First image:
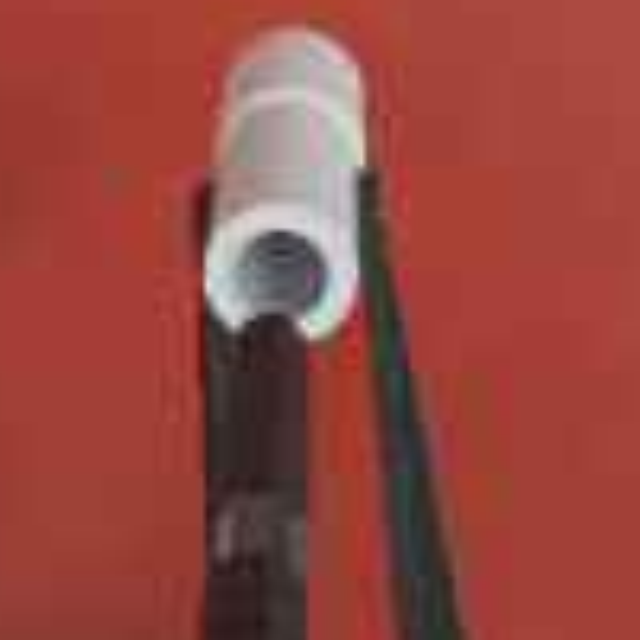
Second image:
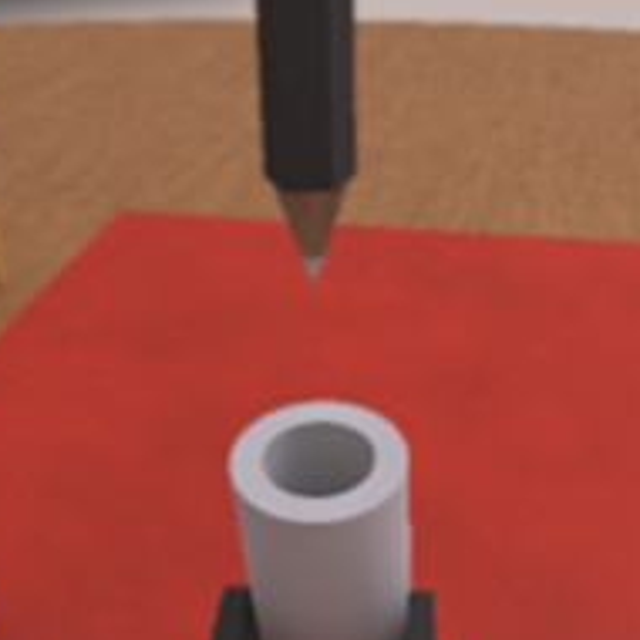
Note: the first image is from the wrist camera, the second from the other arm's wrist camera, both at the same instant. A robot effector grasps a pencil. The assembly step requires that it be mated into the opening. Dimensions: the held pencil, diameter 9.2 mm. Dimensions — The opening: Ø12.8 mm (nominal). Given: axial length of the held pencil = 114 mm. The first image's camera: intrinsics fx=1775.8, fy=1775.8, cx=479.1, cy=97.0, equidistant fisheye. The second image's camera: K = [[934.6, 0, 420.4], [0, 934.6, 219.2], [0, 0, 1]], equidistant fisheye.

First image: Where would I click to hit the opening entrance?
(280, 276)

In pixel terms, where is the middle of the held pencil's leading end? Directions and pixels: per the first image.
(272, 308)

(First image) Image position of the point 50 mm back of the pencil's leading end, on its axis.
(259, 522)

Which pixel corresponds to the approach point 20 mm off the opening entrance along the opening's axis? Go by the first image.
(275, 345)

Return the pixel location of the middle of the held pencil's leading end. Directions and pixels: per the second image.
(314, 276)

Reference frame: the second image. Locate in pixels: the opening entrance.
(318, 458)

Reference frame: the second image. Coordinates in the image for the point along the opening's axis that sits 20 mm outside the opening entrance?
(306, 308)

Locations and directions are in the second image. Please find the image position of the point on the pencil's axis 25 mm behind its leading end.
(305, 39)

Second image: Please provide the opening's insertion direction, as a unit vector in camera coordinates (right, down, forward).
[0.00, 0.88, 0.47]

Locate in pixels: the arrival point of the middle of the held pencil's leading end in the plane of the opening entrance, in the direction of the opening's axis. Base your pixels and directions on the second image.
(325, 428)

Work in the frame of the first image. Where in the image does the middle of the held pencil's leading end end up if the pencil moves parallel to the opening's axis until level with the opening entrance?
(278, 239)

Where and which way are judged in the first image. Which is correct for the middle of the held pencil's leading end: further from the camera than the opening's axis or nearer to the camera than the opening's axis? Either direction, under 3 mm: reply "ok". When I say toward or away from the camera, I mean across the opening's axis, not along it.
Nearer

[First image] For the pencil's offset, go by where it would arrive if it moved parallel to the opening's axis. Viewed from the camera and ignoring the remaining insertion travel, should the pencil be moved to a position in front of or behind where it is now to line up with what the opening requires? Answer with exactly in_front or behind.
behind

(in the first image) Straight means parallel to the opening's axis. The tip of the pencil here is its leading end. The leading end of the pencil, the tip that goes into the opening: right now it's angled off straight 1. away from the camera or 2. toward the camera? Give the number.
1

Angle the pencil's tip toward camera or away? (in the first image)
toward
